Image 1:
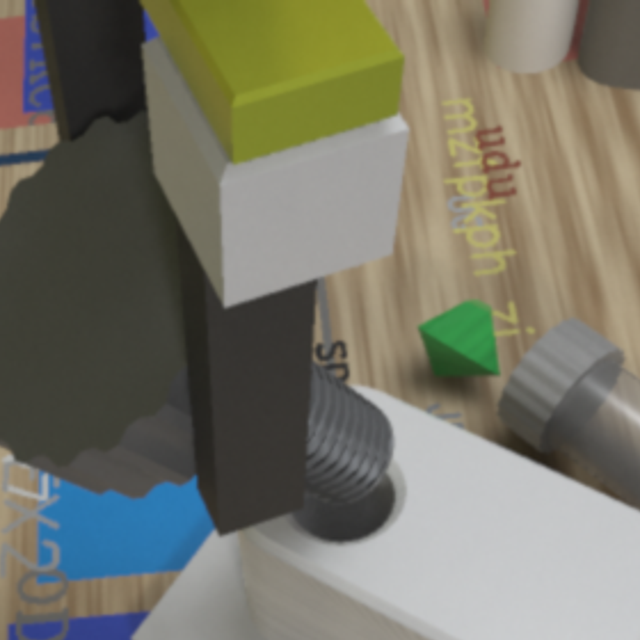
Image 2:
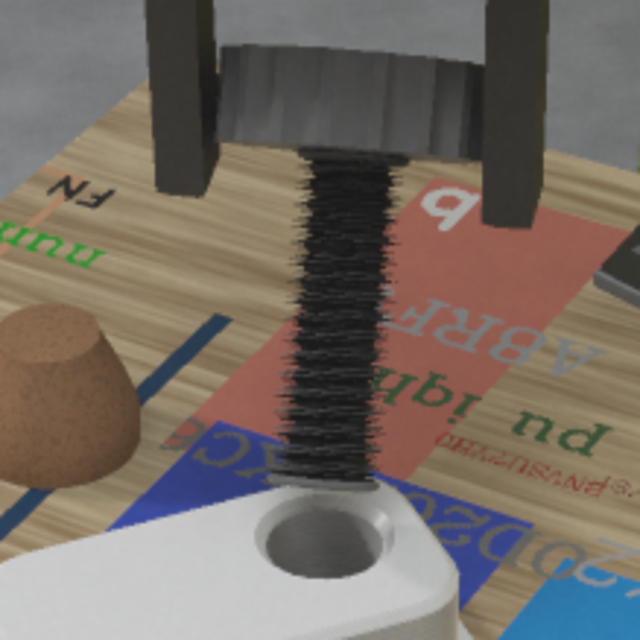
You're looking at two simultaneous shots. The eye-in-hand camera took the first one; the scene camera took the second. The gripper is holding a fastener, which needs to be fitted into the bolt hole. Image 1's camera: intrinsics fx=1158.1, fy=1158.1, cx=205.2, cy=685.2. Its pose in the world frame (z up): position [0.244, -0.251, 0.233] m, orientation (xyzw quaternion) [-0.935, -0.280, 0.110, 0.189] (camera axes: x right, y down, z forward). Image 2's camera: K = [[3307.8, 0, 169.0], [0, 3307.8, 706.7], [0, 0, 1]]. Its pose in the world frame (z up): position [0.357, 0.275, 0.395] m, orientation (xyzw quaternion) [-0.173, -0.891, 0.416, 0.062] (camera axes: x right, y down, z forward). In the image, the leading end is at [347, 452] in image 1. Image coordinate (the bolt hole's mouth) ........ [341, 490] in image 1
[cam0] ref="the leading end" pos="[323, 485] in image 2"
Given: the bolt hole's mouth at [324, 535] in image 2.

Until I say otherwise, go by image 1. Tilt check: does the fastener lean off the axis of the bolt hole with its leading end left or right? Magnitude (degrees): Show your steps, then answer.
Leading end at [347, 452]
50 mm back along its center line: [181, 350]
If it were straight, that would be at [351, 242]
The difference has a component of 169.5 px left
At about 6.93 px/mm, that's 169.5 / 6.93 = 24.5 mm
Its rear end leans asin(24.5 / 50) = 29° that way, so its leading end points right
Answer: Right, 29 degrees

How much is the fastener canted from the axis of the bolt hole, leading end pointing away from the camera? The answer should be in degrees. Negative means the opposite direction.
16
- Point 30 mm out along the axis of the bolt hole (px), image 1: [342, 388]
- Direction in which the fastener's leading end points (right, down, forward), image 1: [0.58, 0.14, 0.80]
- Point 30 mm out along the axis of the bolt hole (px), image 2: [324, 392]
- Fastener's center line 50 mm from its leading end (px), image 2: [350, 189]
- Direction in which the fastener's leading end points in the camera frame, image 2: [-0.08, 0.99, 0.14]
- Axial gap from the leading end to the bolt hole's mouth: 11.5 mm
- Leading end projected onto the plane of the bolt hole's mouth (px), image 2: [323, 539]
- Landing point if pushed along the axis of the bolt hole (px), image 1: [346, 489]

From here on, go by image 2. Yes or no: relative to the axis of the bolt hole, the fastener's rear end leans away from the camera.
Yes

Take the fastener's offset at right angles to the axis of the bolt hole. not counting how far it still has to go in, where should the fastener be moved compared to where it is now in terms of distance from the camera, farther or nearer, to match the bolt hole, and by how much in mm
farther, 1.0 mm

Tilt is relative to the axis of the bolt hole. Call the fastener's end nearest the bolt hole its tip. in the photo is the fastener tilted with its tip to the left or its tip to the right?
left

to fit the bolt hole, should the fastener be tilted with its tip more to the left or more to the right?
right
